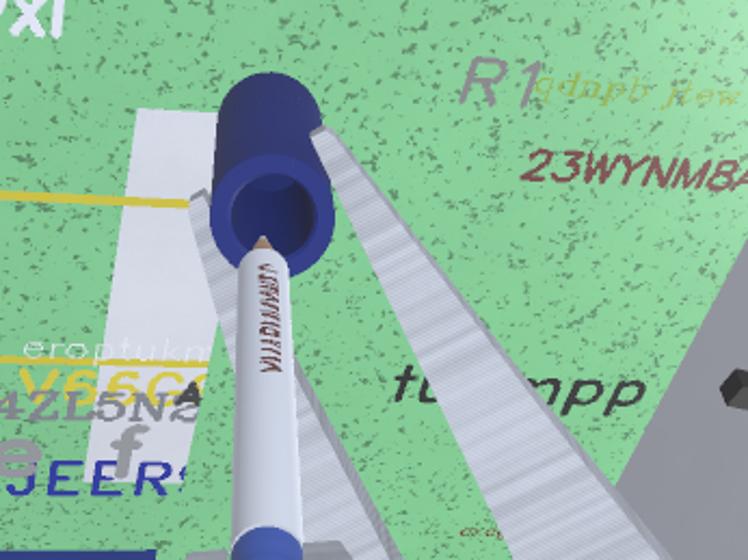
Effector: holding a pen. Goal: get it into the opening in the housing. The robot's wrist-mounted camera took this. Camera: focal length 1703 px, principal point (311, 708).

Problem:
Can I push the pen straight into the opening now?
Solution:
Yes. It's lined up and straight, so push it straight in.
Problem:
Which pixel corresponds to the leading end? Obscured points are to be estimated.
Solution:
(262, 237)
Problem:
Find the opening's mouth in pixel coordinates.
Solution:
(272, 218)
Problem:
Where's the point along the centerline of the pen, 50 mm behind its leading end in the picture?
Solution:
(264, 338)
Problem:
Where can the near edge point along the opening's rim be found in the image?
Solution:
(271, 176)
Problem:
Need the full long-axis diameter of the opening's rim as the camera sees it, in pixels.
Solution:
83 px
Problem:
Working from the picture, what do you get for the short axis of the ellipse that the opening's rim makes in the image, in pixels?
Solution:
82 px
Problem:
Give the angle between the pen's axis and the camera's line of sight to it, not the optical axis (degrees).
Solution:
16°
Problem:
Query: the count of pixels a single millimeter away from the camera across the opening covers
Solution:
5.8
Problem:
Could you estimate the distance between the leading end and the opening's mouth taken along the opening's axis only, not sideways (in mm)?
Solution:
6.9 mm
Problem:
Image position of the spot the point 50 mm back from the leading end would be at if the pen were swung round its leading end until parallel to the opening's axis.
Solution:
(264, 338)
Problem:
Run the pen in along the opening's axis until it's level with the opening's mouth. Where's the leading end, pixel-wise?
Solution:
(262, 225)
